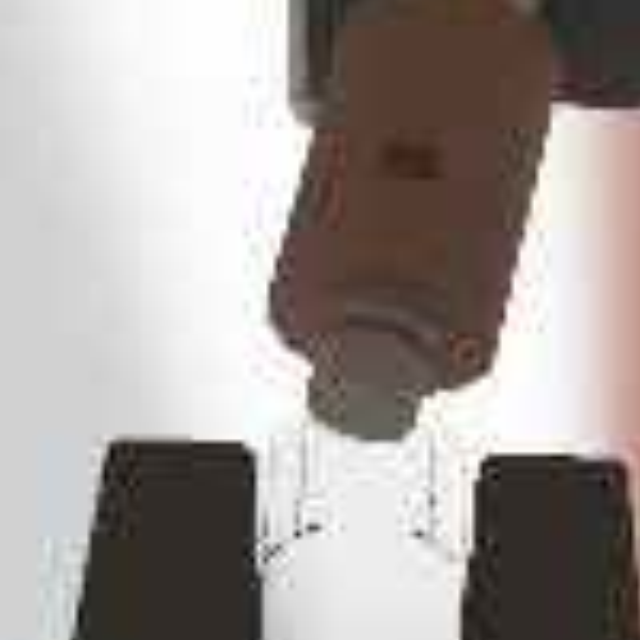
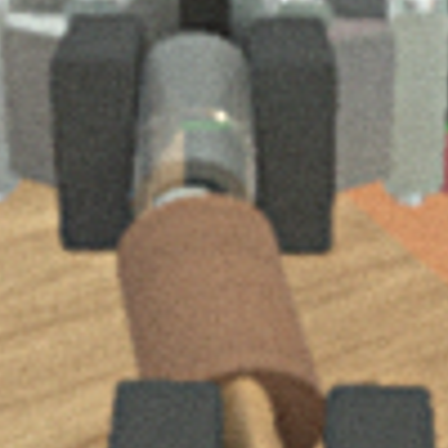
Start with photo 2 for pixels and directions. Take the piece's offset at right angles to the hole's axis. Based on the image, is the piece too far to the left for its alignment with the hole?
Yes
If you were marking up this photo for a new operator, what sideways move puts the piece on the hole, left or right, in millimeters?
Right, 1 mm
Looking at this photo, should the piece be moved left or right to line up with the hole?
It should be moved right.
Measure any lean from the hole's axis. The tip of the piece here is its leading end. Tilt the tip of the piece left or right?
Right
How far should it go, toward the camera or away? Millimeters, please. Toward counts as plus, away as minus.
-2 mm
